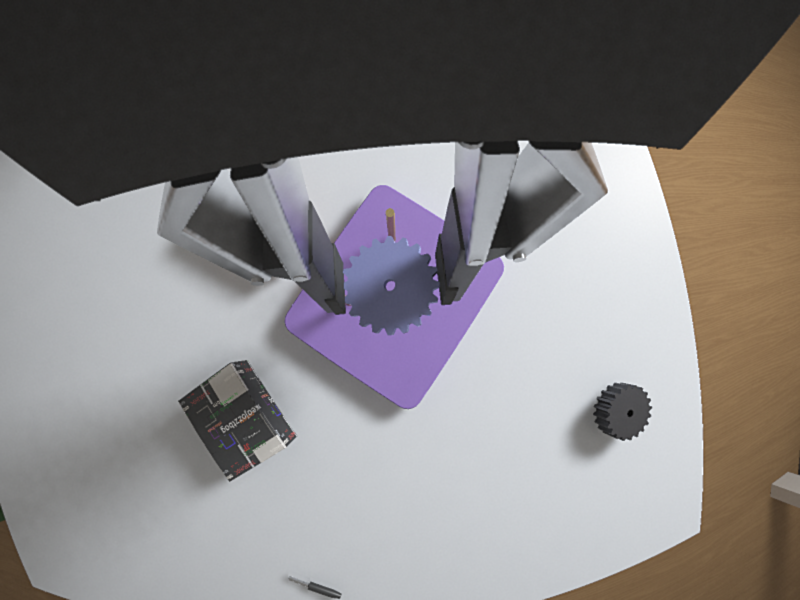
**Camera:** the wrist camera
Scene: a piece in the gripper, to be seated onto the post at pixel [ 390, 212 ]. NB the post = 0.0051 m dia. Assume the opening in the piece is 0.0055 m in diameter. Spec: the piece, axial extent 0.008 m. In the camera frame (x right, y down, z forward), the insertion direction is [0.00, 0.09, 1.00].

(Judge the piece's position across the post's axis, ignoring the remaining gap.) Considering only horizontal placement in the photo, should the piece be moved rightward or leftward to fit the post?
It should be moved leftward.
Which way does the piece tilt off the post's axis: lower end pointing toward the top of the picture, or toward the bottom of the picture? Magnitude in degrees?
1° up
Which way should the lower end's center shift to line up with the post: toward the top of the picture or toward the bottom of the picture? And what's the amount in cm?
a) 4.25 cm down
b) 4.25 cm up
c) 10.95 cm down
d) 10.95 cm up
b
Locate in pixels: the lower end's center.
(391,286)
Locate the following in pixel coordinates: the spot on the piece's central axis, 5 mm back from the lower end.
(390,285)
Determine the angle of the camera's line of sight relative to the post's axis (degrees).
18
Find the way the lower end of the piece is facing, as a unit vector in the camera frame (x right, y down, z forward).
[0.12, 0.08, 0.99]
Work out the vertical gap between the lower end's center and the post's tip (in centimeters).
1.33
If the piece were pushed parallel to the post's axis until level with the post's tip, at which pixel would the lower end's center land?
(392,289)
